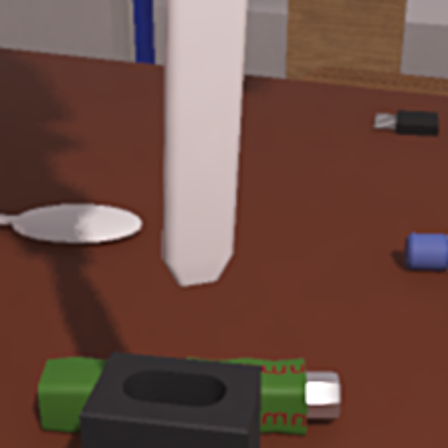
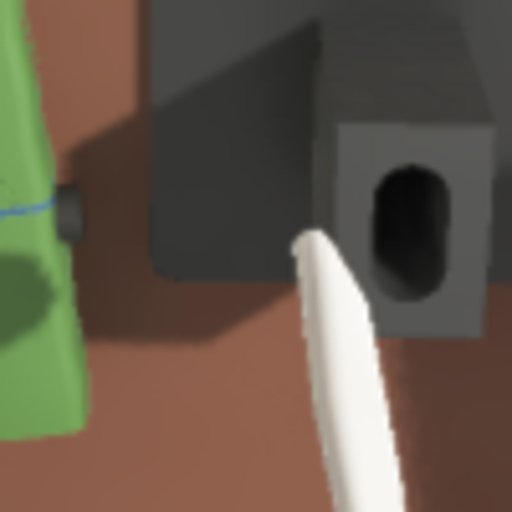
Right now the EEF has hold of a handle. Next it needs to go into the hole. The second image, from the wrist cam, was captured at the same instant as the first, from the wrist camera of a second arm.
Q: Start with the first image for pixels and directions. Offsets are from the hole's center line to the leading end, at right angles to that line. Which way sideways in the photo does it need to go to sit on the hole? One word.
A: left
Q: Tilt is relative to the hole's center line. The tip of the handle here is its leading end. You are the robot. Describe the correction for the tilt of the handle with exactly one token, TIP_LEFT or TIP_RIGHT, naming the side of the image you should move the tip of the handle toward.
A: TIP_RIGHT
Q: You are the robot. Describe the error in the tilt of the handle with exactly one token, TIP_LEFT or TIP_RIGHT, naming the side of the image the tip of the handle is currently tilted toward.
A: TIP_LEFT
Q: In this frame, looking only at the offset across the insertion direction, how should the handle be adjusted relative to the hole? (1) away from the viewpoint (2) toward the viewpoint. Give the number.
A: 2
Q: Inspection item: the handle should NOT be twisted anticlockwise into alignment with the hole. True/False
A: True
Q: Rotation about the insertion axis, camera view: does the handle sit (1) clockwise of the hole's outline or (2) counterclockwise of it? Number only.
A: 2
